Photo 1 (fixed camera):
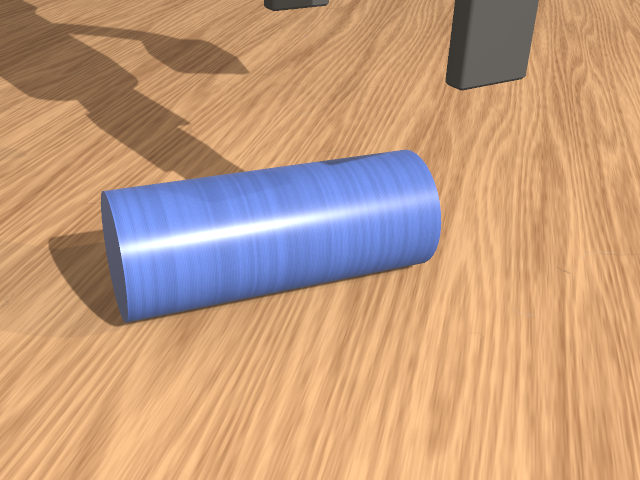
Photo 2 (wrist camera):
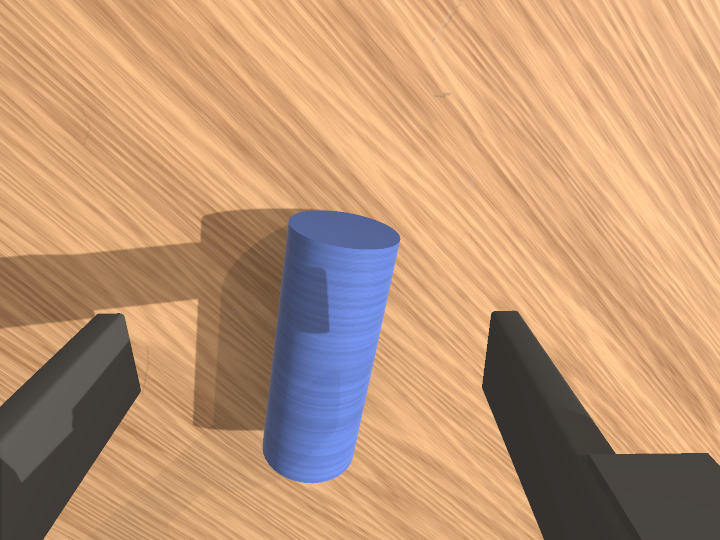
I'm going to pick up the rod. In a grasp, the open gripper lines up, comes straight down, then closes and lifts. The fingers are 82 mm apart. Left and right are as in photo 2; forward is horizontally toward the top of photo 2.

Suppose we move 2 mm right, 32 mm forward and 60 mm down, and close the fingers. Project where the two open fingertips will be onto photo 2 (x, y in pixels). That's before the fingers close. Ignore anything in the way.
(202, 166) and (454, 166)

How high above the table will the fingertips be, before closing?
12 mm

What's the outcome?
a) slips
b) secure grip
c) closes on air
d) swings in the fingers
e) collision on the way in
c
